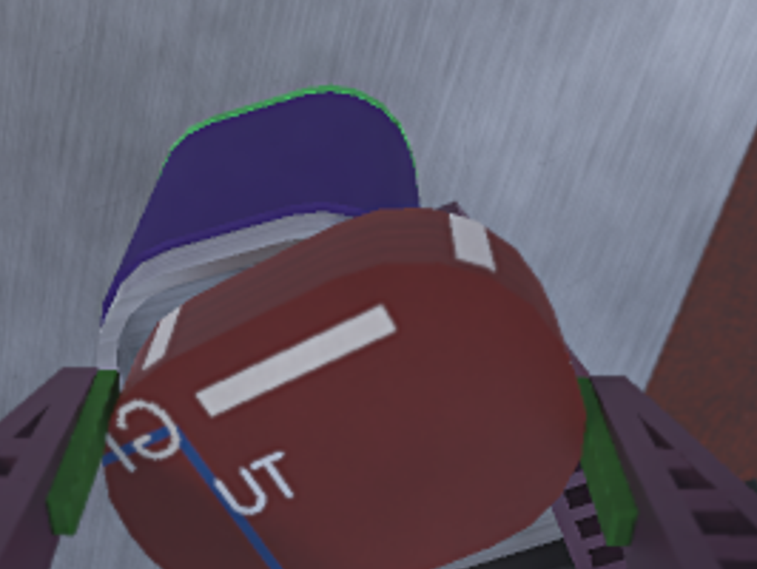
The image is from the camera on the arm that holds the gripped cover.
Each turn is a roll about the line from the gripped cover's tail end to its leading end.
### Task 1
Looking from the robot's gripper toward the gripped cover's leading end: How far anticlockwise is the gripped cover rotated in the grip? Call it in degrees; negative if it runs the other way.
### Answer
29
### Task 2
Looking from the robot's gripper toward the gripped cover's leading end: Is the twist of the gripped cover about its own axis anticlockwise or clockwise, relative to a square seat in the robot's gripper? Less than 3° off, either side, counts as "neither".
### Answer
anticlockwise
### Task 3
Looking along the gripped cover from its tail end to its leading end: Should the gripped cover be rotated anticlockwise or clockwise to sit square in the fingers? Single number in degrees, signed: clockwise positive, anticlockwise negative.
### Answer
29
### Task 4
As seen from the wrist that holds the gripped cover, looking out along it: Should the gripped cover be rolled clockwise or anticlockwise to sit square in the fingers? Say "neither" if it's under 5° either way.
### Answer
clockwise
